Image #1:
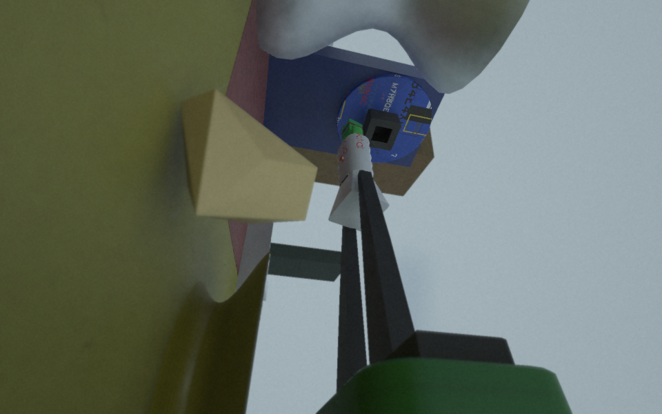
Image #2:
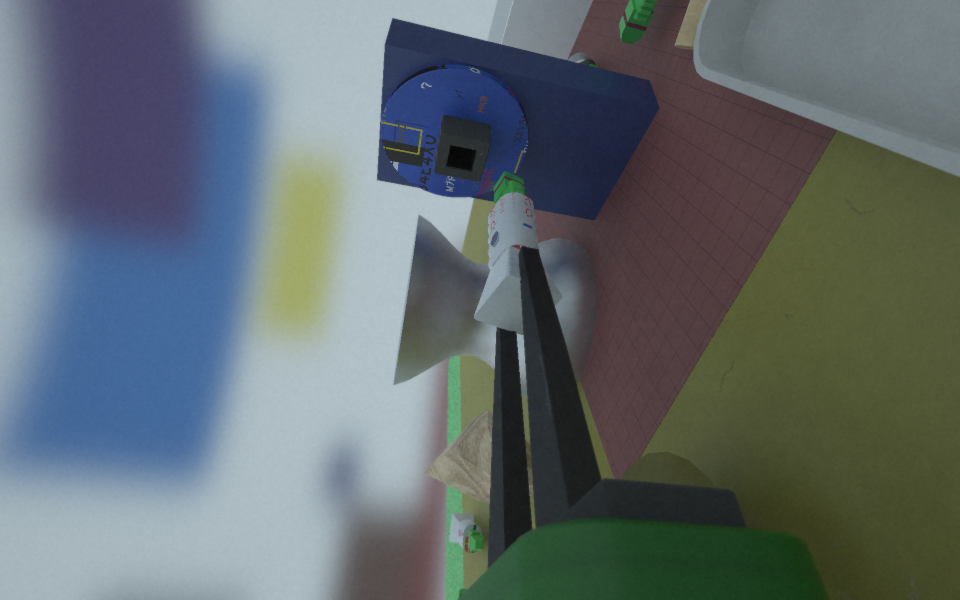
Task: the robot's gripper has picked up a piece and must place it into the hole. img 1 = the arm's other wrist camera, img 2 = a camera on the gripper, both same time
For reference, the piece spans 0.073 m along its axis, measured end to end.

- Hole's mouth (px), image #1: (381, 135)
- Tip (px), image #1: (351, 123)
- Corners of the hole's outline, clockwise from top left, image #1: (376, 126), (391, 129), (386, 143), (371, 140)
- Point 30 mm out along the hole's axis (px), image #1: (388, 162)
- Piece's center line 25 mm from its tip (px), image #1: (353, 148)
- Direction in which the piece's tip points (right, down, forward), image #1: [0.00, -0.75, 0.67]
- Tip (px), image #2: (508, 177)
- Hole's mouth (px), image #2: (461, 159)
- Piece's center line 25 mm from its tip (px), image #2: (510, 214)
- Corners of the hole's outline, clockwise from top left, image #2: (451, 146), (476, 151), (471, 171), (447, 166)
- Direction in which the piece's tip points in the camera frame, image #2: [0.00, -0.75, 0.67]
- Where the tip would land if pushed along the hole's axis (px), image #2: (508, 177)
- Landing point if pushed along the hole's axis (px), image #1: (351, 122)
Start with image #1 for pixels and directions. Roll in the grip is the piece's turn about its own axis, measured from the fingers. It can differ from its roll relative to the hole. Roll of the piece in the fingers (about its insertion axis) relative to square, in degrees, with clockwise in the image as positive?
15°
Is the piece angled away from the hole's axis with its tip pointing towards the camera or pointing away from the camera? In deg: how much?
Towards, 5 deg
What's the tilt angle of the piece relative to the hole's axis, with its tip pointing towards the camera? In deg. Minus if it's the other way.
5
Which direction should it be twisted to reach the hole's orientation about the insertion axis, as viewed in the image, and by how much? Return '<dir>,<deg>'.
counterclockwise,15
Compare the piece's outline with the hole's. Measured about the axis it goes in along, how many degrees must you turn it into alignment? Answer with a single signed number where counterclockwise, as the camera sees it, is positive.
+15 degrees
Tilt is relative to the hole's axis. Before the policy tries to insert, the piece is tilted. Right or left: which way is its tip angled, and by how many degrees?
Right, 2 degrees
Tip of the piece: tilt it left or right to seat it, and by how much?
Left by 2°
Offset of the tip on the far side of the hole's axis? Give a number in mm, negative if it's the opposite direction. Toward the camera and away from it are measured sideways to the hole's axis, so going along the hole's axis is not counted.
-13
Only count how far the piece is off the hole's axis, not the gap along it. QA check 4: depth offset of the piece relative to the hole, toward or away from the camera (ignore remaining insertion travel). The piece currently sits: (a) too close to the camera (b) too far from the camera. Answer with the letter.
a
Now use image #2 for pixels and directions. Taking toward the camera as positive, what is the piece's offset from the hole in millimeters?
-9 mm
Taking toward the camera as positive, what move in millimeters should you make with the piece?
9 mm
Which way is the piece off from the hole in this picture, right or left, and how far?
Right, 20 mm
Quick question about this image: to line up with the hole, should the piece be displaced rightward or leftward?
It should be displaced leftward.
